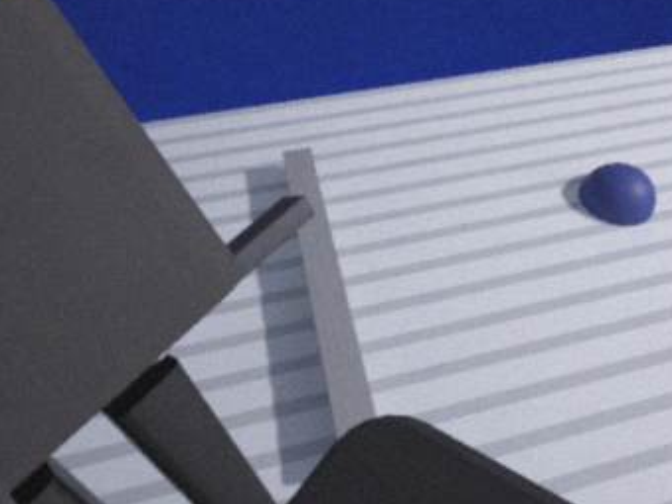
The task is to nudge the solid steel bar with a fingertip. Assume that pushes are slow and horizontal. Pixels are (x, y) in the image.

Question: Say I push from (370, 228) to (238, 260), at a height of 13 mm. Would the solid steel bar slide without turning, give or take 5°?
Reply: No.
